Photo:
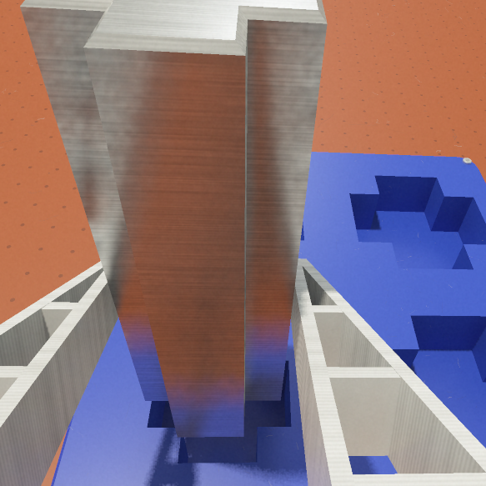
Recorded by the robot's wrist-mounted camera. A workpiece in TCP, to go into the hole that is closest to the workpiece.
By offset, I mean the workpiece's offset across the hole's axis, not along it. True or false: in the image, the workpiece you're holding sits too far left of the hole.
True

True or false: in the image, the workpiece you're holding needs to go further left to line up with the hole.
False

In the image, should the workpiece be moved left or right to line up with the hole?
Right
